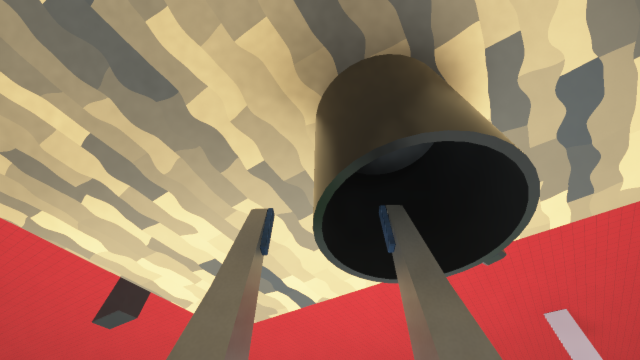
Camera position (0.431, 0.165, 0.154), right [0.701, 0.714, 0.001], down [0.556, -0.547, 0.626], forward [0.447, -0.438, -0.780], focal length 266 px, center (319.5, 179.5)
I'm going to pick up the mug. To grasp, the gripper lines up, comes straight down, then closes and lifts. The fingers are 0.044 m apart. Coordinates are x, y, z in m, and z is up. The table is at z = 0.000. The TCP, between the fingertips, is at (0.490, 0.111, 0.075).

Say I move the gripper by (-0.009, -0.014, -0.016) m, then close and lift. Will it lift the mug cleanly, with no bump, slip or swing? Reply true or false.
true
